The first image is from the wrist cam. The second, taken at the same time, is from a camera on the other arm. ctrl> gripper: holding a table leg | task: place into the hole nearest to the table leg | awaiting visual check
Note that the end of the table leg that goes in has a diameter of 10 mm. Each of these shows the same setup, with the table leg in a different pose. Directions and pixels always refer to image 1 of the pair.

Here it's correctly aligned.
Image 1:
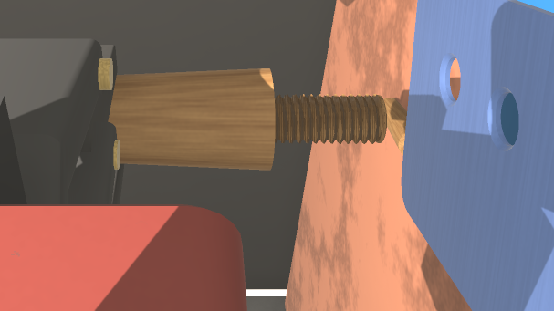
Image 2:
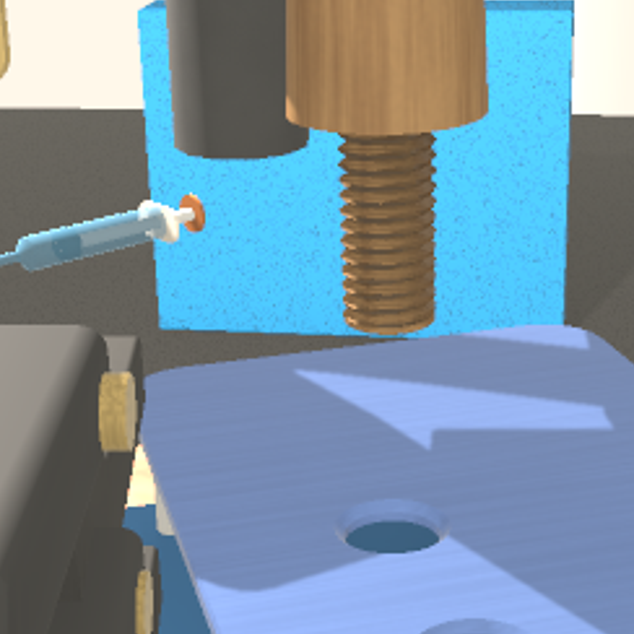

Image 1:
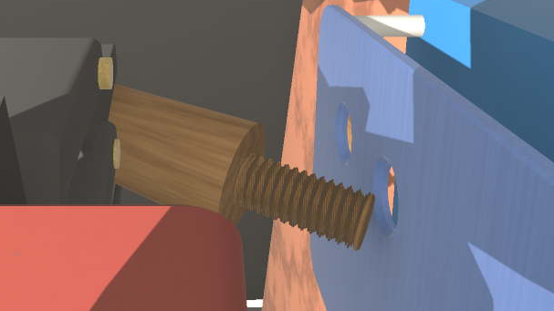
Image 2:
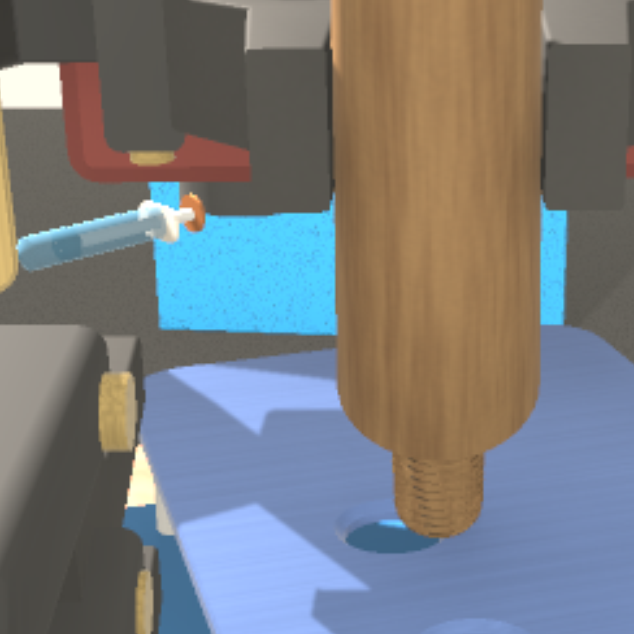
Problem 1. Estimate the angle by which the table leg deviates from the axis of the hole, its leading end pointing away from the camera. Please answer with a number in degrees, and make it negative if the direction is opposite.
-20.7

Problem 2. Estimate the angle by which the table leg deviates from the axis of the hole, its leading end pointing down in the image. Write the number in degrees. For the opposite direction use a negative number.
20.9

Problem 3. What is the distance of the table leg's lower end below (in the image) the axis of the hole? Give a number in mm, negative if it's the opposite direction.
4.2
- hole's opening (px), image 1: (384, 196)
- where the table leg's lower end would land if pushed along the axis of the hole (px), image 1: (381, 222)

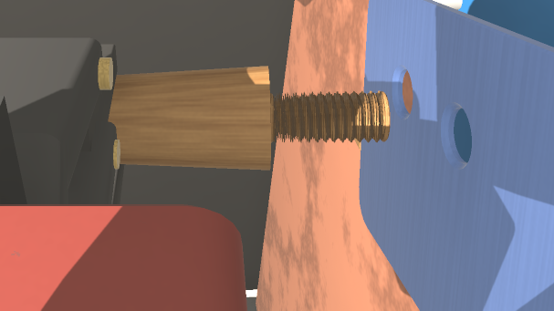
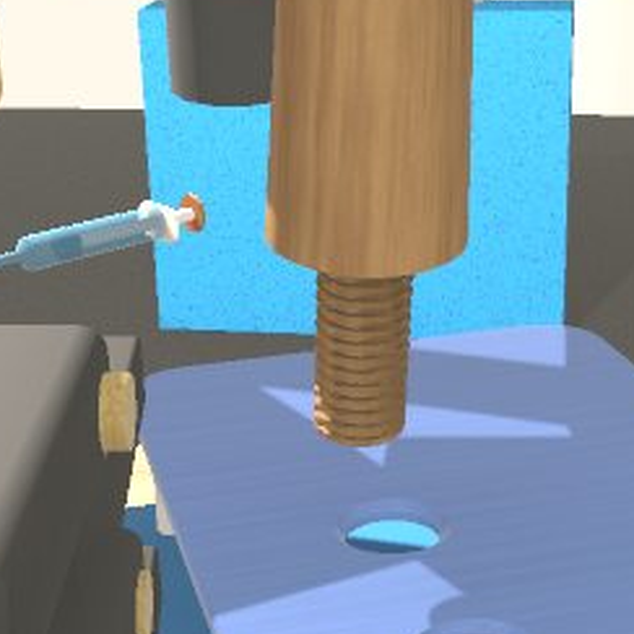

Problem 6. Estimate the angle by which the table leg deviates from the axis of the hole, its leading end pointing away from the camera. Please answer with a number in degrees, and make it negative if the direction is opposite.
-7.5

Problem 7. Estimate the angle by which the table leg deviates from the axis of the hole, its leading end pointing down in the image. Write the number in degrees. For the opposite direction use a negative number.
2.0

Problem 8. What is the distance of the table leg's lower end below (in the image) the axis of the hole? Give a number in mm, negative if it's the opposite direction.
-4.2
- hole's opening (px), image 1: (455, 135)
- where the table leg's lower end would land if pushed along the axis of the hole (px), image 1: (453, 113)

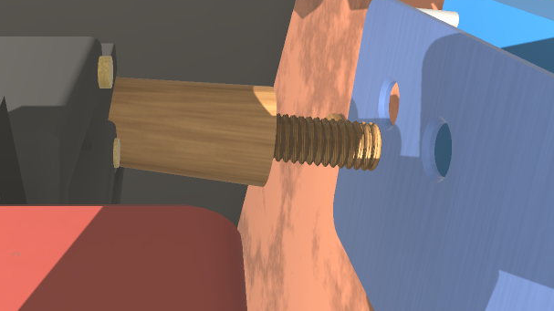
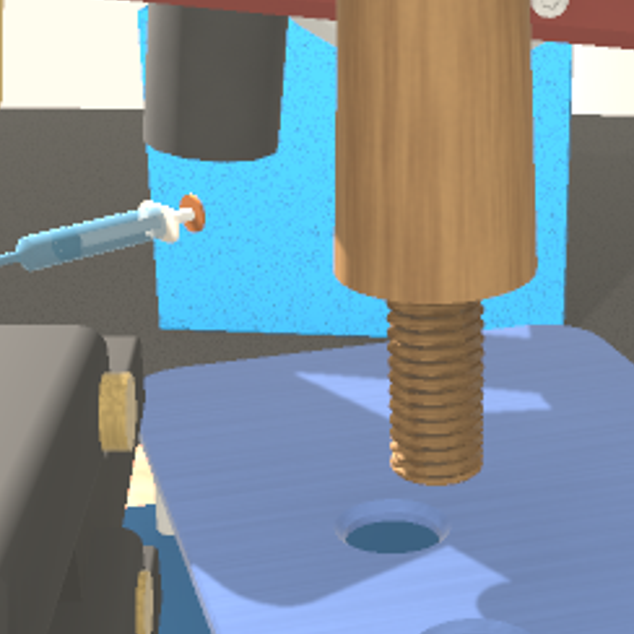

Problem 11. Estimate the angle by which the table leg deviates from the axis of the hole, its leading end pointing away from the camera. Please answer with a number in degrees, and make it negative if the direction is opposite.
-0.9

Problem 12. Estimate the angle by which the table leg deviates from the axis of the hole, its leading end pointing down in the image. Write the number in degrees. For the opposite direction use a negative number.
1.2

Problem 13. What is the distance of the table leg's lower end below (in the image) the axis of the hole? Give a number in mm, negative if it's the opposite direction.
0.6
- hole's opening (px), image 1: (436, 149)
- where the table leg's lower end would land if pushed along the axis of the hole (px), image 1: (420, 150)
